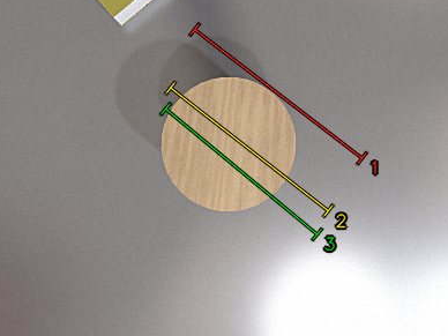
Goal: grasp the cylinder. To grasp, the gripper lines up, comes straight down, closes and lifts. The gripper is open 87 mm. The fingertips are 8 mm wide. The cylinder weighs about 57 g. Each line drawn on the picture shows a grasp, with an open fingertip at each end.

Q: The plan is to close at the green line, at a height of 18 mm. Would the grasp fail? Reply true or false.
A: false
